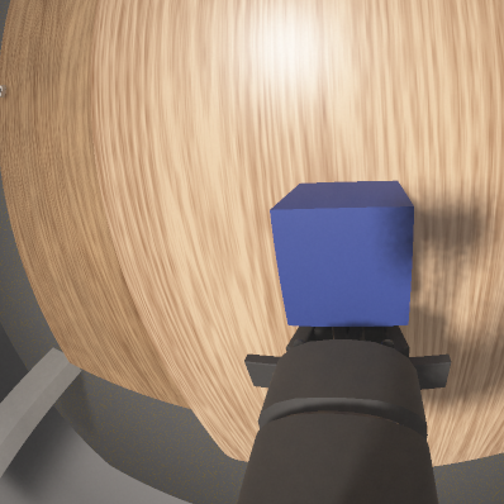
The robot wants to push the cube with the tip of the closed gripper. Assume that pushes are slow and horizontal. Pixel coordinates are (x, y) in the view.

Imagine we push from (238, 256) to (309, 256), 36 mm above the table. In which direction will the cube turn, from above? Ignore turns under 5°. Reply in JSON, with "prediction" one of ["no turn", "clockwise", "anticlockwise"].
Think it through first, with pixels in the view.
In the view, it goes mostly right.
The center of mass is at (347, 247). Projected to the push's height, it's at (346, 255).
The push's line passes through the center of mass.
Pushing right, through the center of mass, slides it with almost no turn.
Answer: {"prediction": "no turn"}
